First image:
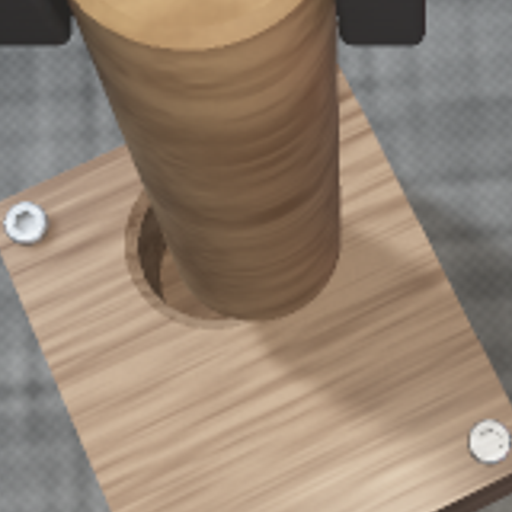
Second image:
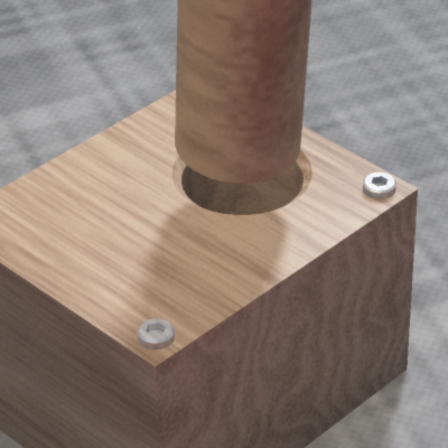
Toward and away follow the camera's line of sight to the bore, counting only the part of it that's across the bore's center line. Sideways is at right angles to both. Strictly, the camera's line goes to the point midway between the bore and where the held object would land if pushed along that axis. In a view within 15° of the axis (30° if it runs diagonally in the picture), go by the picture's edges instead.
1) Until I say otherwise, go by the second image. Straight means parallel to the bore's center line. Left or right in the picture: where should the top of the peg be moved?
Left
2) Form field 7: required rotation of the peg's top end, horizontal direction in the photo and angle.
Left, 3°
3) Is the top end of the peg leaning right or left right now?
Right
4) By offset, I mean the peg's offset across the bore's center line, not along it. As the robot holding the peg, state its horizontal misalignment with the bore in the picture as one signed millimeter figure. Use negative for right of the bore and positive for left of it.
+0.9 mm
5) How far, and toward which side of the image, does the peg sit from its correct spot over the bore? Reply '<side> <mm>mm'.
left 0.9mm
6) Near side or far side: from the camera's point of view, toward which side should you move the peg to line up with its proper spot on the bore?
Far side
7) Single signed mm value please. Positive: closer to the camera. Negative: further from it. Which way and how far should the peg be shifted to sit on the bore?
-8.6
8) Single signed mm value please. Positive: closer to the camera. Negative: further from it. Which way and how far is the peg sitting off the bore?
8.6
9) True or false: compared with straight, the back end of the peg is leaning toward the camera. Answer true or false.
true
